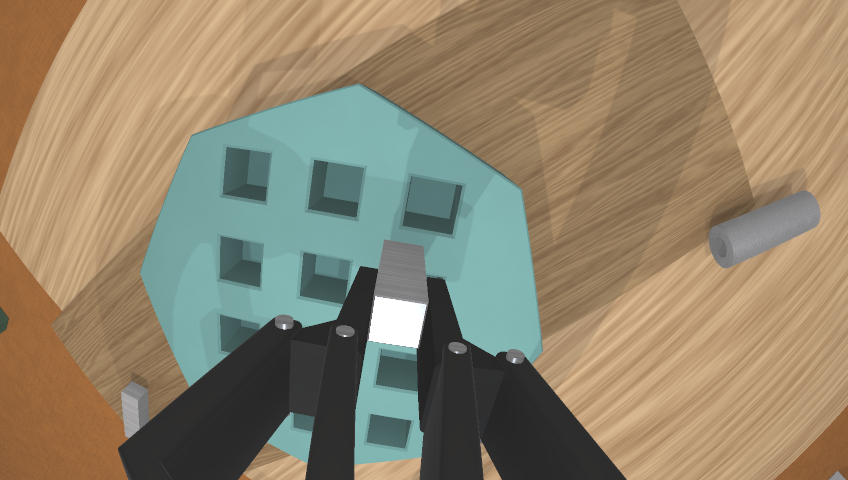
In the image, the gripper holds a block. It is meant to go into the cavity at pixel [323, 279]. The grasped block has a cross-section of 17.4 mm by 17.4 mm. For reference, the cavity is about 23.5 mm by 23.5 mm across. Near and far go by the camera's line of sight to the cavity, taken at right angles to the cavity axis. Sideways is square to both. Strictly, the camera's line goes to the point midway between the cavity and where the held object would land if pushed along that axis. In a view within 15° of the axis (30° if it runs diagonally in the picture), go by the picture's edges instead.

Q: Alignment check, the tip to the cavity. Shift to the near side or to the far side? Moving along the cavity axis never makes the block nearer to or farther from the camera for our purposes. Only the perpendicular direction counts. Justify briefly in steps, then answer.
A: Tip at [400, 260], cavity at [323, 279]
Gap along the axis ≈ 10.9 mm
Pushed straight in, it lands at [402, 252]
Its miss has a component of 56.0 px to the near side
Scale that way ≈ 1.95 px/mm
Offset = 56.0 / 1.95 = 28.7 mm
=> far side
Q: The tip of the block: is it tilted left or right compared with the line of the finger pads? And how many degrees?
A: 0°
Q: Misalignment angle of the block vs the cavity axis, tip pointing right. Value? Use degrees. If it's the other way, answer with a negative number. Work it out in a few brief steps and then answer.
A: Tip at [400, 260]
50 mm back along its center line: [397, 312]
If it were straight, that would be at [391, 310]
The difference has a component of 6.7 px right
At about 2.98 px/mm, that's 6.7 / 2.98 = 2.2 mm
Its rear end leans asin(2.2 / 50) = 3° that way, so its tip points left
=> -3
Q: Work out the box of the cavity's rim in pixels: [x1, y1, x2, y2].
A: [299, 253, 349, 305]
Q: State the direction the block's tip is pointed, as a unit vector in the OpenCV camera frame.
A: [-0.03, -0.31, 0.95]
